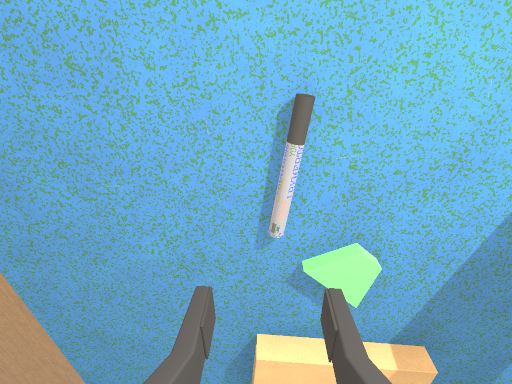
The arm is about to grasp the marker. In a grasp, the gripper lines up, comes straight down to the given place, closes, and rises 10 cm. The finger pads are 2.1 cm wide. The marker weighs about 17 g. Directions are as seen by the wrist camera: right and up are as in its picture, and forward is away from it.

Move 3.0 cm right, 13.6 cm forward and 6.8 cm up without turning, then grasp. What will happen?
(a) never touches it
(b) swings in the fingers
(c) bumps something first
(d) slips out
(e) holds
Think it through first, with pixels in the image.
Open fingertips: [267, 173] and [319, 173]
Their height above the table: 0.5 cm
Way in: clear.
The fingers overlap it by 1.1 cm from their tips.
Width at the pads: 1.7 cm
Once gripped, the pads press on it head-on.
Weight: about 17 g
Center of mass: [289, 172], 0.2 cm horizontally from the middle of where it's gripped
The pads can hold that.
Answer: e

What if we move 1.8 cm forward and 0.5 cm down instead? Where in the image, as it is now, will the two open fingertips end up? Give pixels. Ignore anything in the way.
[219, 298] and [314, 299]

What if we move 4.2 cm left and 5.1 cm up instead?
[122, 189] and [229, 190]

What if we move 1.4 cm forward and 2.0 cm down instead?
[218, 329] and [315, 331]

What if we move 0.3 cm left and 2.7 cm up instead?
[208, 243] and [316, 244]

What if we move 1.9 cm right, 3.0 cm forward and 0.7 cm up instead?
[255, 269] and [342, 270]

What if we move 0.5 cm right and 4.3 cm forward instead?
[233, 273] and [314, 274]

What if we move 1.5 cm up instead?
[214, 270] and [322, 272]
